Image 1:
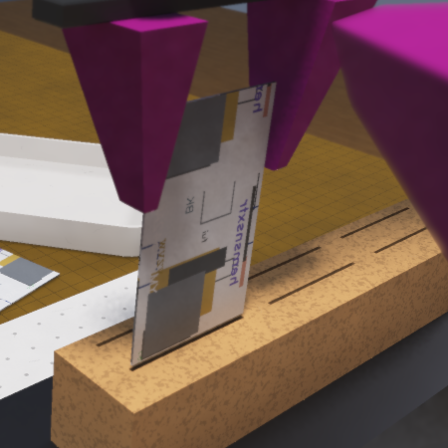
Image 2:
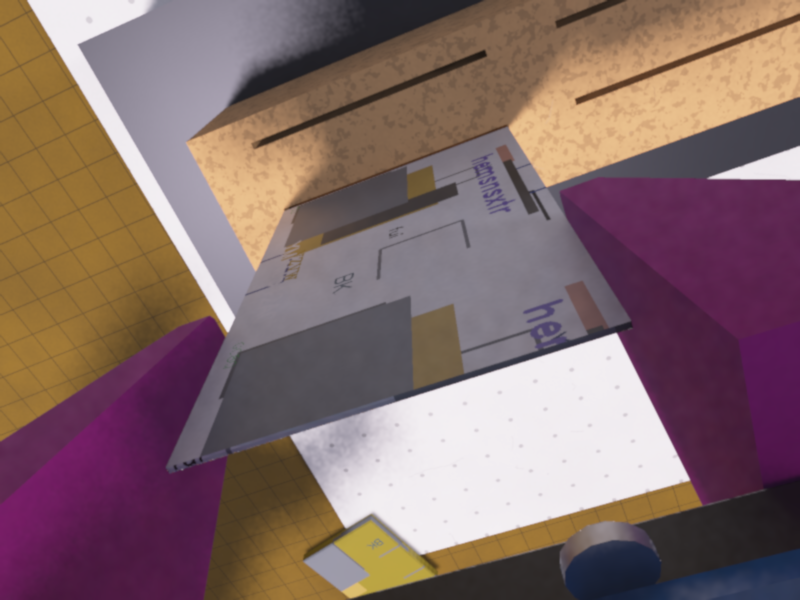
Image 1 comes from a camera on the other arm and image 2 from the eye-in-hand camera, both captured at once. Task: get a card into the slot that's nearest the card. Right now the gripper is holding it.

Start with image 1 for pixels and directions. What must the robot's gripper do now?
It's lined up and straight, so push it straight in.
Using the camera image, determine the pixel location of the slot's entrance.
(189, 341)
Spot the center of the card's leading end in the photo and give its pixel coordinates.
(189, 337)
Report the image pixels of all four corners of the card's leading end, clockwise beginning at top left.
(133, 363), (238, 313), (240, 314), (135, 364)
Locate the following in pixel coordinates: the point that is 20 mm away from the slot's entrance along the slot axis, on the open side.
(195, 290)
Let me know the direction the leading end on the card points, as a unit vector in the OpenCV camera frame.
[-0.04, 0.92, 0.40]
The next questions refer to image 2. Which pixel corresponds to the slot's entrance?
(393, 170)
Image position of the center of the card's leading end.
(393, 171)
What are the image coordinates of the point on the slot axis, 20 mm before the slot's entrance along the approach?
(392, 199)
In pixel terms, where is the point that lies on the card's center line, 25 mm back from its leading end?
(391, 209)
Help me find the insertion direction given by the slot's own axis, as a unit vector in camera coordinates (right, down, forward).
[0.00, -0.47, 0.88]
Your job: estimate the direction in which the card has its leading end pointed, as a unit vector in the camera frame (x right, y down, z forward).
[0.00, -0.47, 0.89]
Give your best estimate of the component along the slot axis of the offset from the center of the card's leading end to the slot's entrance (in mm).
2
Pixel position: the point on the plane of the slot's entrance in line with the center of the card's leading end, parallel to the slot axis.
(393, 169)
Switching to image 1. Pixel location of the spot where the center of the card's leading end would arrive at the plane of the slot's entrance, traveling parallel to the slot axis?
(189, 341)
